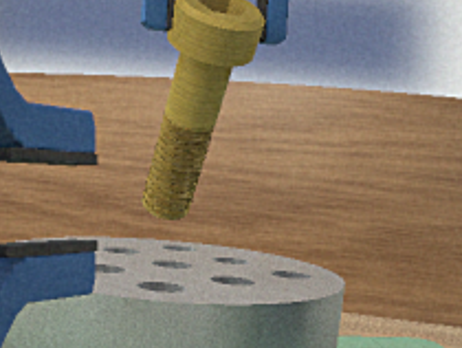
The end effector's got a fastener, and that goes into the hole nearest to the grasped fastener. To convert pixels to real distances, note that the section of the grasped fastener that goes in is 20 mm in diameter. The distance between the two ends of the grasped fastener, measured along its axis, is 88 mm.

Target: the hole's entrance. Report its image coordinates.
(161, 287)
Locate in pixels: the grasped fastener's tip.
(165, 205)
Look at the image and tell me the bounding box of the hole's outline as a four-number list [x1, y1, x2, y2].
[137, 281, 186, 292]
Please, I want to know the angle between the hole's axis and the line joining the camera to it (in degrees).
79 degrees
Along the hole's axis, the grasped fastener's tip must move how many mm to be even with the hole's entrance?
34.2 mm
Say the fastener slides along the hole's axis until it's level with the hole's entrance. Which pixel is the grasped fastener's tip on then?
(158, 288)
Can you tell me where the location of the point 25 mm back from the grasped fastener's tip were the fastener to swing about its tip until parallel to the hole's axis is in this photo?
(170, 142)
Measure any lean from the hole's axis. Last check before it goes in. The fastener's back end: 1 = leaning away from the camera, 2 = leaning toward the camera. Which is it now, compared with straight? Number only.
2
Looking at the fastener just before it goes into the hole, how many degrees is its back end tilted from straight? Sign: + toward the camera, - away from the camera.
+33°
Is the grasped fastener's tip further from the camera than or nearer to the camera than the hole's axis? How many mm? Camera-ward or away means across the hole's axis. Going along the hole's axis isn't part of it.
Unclear from this view: somewhere between 15.0 mm nearer and 5.0 mm further. A closer look or another angle would help.
